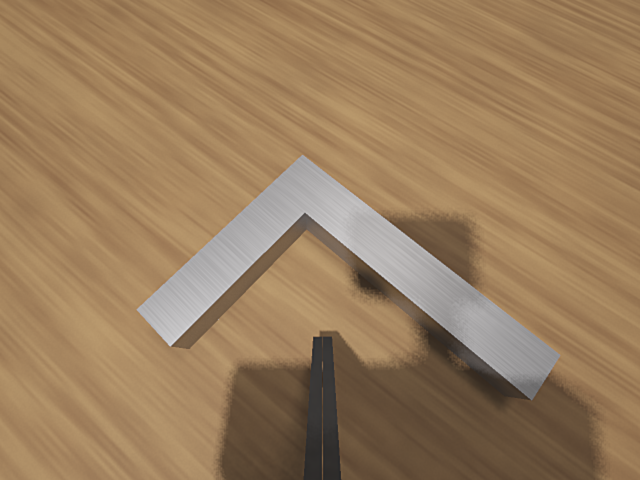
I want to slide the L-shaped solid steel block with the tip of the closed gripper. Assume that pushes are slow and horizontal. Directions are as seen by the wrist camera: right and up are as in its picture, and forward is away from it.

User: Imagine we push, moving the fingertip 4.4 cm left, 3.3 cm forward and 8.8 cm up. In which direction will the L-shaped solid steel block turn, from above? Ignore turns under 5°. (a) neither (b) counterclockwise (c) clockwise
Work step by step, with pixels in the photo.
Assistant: The push goes from (322, 347) to (237, 160).
In the photo, it goes mostly up.
The center of mass is at (336, 267).
The push's line passes left of the center of mass.
Pushing up, left of the center of mass, turns it clockwise.
Answer: c

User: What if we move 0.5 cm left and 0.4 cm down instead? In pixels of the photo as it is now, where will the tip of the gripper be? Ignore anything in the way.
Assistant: (311, 357)

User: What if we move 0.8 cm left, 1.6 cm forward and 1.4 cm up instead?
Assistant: (306, 308)
